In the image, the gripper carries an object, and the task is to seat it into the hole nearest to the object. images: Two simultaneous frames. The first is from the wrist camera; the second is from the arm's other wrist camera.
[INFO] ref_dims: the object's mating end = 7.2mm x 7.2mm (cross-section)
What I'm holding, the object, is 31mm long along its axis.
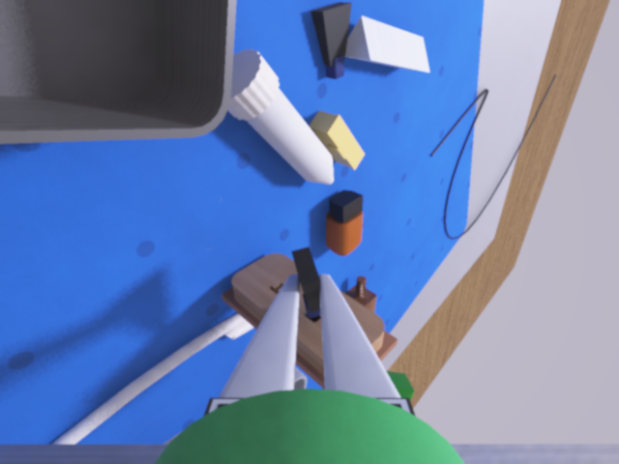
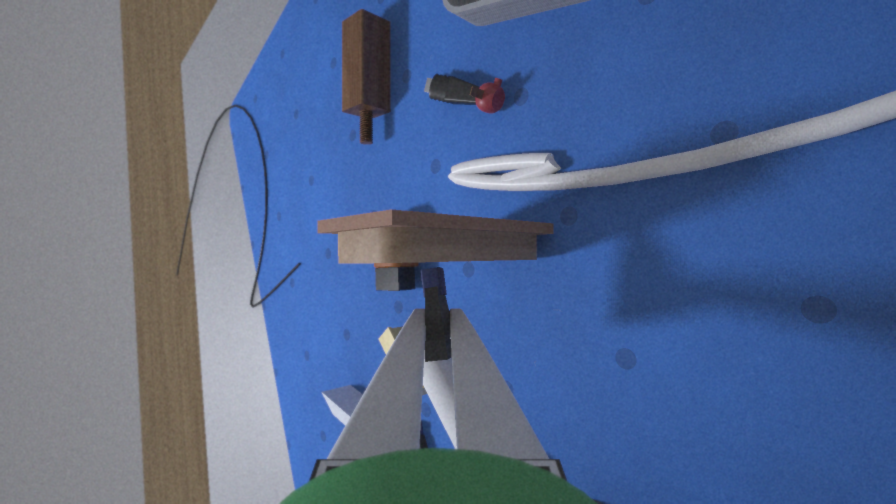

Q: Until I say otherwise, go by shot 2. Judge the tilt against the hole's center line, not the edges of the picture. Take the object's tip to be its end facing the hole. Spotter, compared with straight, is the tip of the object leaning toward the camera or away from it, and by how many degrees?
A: Away from the camera, 6.3°

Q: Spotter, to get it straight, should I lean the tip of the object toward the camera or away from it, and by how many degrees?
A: Toward the camera, 6.3°

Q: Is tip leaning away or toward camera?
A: away

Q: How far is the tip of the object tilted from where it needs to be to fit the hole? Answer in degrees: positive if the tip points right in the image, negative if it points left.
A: -6.0°

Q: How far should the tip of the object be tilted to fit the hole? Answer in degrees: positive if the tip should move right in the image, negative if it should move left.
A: +6.0°

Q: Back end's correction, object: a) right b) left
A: b
